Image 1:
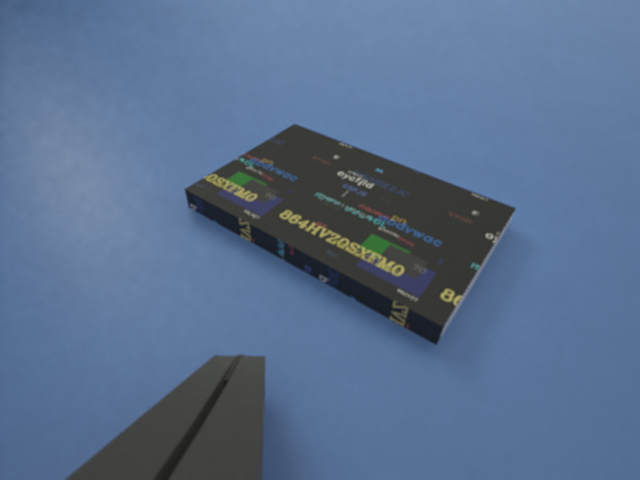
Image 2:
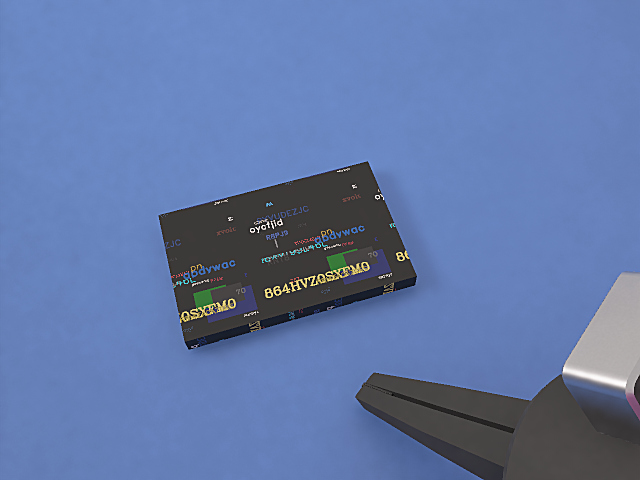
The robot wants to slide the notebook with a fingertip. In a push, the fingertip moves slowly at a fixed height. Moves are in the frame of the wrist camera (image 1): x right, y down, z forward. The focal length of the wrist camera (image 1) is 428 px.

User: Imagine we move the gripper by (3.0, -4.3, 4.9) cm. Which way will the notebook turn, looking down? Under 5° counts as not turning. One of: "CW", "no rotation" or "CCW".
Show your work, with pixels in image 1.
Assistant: The push goes from (240, 368) to (330, 235).
In image 1, it goes mostly up.
The center of mass is at (348, 207).
The push's line passes through the center of mass.
Pushing up, through the center of mass, slides it with almost no turn.
Answer: no rotation
